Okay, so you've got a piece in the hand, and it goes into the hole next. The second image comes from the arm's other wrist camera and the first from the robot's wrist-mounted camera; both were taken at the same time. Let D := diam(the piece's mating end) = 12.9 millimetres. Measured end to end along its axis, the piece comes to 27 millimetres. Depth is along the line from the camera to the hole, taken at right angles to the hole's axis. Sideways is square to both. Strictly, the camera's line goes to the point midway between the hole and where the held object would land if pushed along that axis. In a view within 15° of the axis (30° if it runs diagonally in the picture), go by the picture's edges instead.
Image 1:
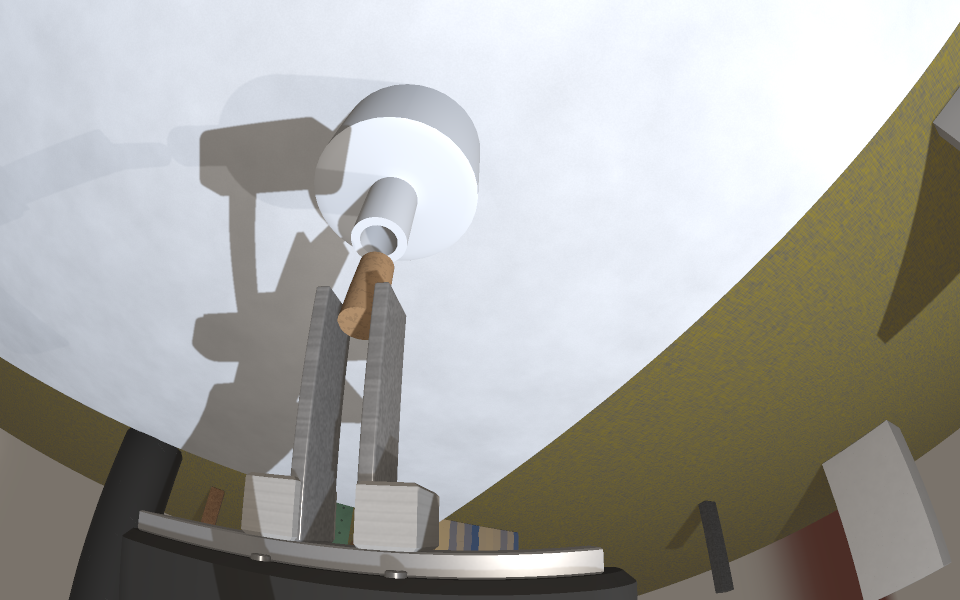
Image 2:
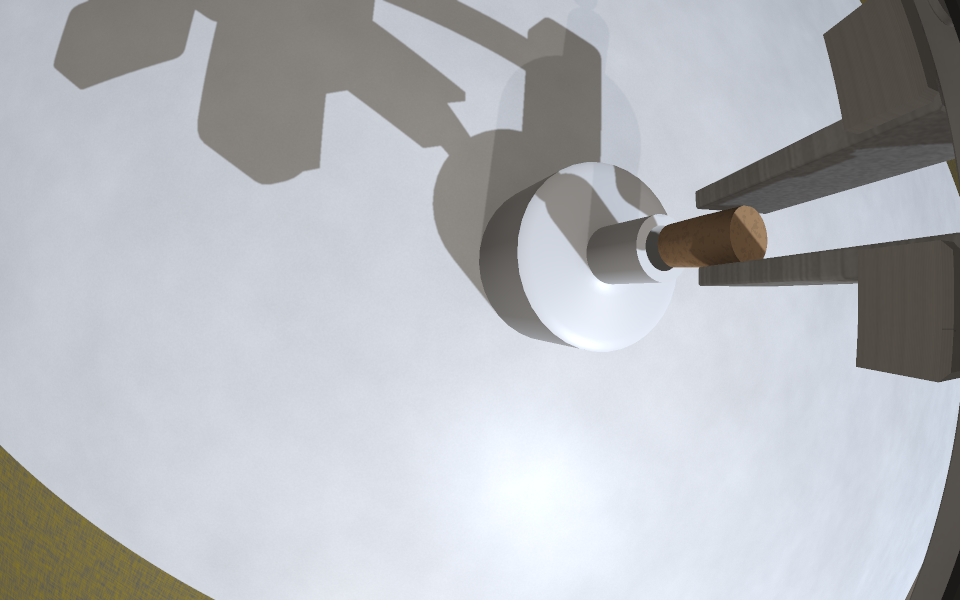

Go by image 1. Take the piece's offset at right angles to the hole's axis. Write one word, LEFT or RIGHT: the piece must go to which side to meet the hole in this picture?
LEFT
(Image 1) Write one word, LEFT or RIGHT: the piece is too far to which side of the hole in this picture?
RIGHT
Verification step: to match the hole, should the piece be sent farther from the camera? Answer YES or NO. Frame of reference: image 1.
NO
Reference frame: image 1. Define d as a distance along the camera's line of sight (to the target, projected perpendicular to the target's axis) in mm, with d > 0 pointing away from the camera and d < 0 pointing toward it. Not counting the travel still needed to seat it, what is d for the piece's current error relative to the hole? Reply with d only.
3.0
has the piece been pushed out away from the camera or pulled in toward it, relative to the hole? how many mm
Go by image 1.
pushed out away from the camera, 3.0 mm
